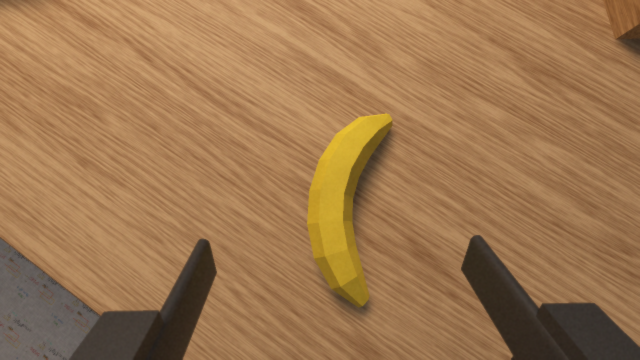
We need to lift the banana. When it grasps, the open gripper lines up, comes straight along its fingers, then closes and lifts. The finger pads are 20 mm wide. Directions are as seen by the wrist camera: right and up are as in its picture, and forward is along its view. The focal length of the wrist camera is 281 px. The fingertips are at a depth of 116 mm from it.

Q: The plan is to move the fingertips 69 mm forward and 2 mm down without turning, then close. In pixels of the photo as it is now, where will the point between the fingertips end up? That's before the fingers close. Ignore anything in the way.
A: (332, 231)

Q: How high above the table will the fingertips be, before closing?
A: 12 mm

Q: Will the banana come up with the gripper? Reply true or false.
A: true

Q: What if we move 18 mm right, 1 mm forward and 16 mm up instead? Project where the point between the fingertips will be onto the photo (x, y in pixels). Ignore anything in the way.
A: (384, 217)

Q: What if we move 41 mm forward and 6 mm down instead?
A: (335, 246)

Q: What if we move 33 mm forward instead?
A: (335, 239)

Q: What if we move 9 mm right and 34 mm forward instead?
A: (353, 238)
